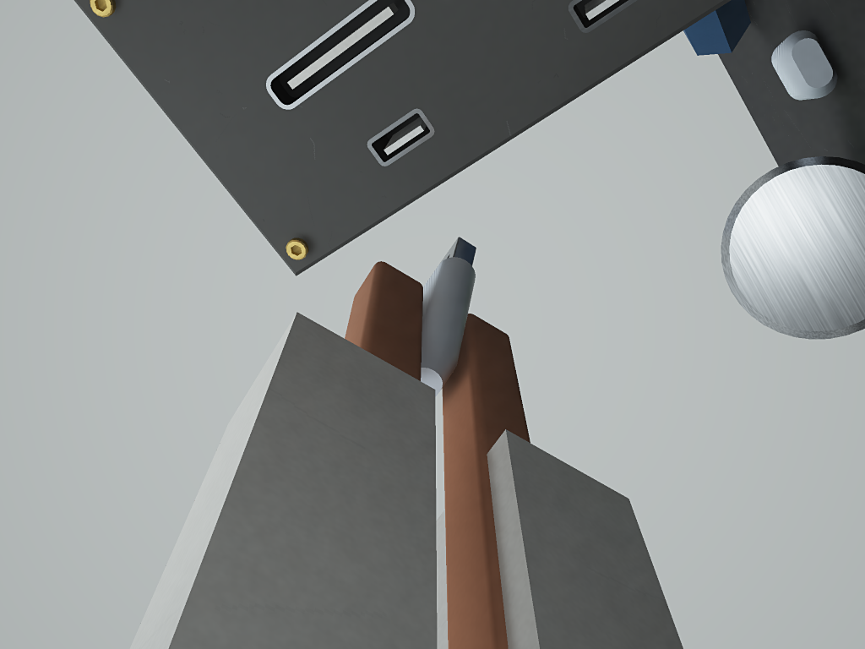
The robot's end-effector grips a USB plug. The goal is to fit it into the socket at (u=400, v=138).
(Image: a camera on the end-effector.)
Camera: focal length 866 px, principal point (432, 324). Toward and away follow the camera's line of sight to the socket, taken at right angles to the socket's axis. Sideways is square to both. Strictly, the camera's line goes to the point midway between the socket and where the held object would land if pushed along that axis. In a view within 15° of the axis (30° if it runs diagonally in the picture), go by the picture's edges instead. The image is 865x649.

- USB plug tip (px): (452, 263)
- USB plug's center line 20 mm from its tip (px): (440, 306)
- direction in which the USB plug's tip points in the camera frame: [0.13, -0.47, 0.87]
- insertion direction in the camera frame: [0.13, -0.47, 0.87]
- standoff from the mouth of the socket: 11 mm
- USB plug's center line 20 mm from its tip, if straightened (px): (440, 306)
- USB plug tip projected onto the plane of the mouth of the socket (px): (458, 243)
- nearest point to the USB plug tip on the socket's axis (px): (391, 153)
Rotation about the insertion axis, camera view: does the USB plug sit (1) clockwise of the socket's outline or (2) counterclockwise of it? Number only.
2
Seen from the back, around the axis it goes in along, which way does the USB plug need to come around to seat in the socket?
Clockwise
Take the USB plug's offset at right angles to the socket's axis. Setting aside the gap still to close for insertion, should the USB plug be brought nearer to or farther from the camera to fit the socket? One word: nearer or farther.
nearer
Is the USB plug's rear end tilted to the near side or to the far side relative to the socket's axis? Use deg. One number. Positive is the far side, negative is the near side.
0
